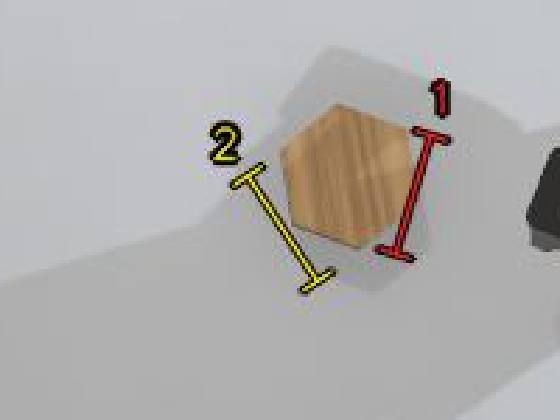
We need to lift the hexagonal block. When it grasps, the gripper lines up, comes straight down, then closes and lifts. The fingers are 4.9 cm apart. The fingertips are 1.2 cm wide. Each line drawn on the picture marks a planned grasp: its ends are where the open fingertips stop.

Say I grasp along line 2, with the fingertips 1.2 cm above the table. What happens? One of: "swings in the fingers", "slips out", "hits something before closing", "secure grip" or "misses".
slips out
